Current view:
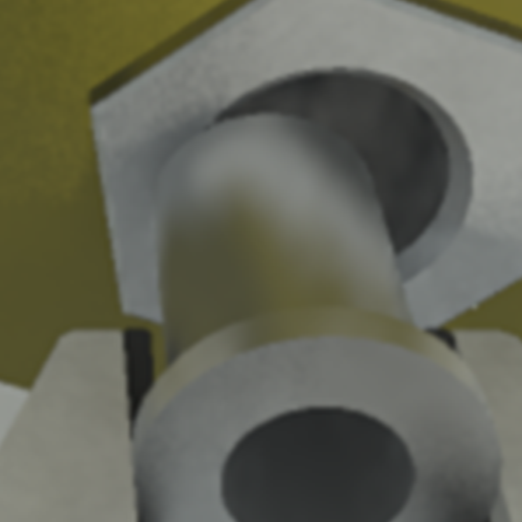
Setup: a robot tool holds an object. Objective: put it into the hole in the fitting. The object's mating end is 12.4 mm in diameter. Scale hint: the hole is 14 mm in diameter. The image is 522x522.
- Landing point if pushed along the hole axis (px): (261, 206)
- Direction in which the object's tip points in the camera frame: [0.00, -0.44, 0.90]
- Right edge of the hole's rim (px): (452, 165)
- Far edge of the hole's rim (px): (348, 288)
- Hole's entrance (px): (327, 190)
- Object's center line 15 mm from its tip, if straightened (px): (300, 398)
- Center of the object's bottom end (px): (262, 207)

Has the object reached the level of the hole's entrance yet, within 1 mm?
Yes

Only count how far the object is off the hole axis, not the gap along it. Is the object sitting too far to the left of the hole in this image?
Yes

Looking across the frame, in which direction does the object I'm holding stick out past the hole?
To the left.
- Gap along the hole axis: 0.2 mm
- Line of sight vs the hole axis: 37°

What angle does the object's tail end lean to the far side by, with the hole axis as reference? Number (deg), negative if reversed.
0
